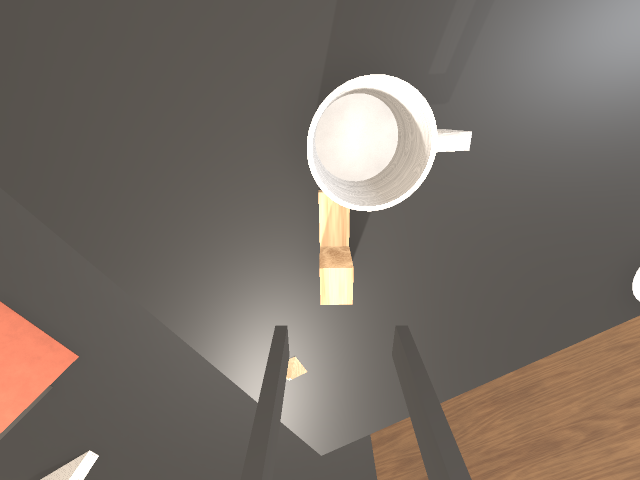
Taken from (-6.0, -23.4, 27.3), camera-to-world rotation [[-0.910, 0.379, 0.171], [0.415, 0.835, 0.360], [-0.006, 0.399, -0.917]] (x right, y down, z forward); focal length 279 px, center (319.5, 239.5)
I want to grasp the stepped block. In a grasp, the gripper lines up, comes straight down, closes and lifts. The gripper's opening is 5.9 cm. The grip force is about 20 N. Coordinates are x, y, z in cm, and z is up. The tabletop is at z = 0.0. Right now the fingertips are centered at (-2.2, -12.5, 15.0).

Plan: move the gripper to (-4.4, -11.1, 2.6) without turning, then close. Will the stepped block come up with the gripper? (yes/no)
no

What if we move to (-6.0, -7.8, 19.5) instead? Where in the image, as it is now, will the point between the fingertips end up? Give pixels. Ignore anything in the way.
(463, 458)

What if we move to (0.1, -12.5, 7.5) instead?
(309, 282)

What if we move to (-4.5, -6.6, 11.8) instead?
(397, 354)

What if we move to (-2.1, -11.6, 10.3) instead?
(339, 301)
